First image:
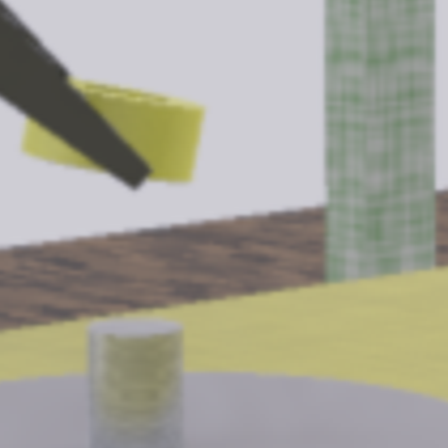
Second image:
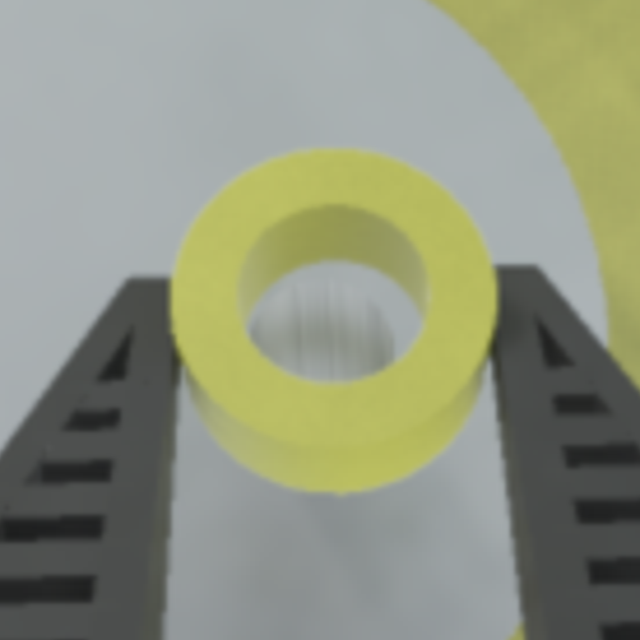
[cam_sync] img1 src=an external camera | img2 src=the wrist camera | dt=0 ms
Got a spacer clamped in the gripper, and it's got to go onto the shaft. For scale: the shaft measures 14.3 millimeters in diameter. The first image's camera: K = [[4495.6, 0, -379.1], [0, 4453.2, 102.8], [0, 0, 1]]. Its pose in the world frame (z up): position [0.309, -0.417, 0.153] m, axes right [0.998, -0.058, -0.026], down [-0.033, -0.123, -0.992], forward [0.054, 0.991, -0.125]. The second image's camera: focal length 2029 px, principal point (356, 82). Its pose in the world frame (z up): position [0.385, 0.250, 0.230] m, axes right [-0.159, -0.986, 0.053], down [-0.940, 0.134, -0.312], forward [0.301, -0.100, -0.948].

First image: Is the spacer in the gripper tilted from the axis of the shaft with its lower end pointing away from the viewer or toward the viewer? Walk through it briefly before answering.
If it were straight, the spacer would be seen about 82° from end-on
It's seen about 85° from end-on
Its tail end leans 85 - 82 = 3° away from the viewer, so its lower end points toward the viewer
=> Toward
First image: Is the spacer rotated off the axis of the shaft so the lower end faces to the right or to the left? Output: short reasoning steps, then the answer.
Lower end at (105, 166)
10 mm back along its center line: (117, 101)
If it were straight, that would be at (104, 100)
The difference has a component of 12.9 px to the right
At about 6.8 px/mm, that's 12.9 / 6.8 = 1.9 mm
Its tail end leans asin(1.9 / 10) = 11° that way, so its lower end points to the left
=> Left
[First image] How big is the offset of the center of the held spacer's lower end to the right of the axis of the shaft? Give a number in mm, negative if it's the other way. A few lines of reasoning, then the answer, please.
Lower end at (105, 166), shaft at (134, 327)
Gap along the axis ≈ 24.4 mm
Pushed straight on, it lands at (107, 327)
Its miss has a component of 27.1 px to the left
Scale that way ≈ 6.76 px/mm
Offset = 27.1 / 6.76 = 4.0 mm
=> -4.0
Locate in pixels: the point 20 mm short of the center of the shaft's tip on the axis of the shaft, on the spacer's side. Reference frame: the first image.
(133, 195)
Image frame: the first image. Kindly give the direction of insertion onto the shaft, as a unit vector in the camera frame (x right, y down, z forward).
[0.03, 0.99, 0.12]
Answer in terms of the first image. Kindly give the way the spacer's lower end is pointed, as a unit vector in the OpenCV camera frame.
[-0.17, 0.98, 0.09]
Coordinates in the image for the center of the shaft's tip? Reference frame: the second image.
(321, 352)
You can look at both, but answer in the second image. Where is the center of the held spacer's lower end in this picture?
(335, 345)
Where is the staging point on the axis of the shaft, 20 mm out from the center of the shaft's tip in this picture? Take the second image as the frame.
(329, 309)
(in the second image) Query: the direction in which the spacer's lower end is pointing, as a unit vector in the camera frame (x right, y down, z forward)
[0.00, 0.49, 0.87]
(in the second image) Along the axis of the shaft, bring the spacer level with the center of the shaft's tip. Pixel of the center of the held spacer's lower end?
(324, 393)
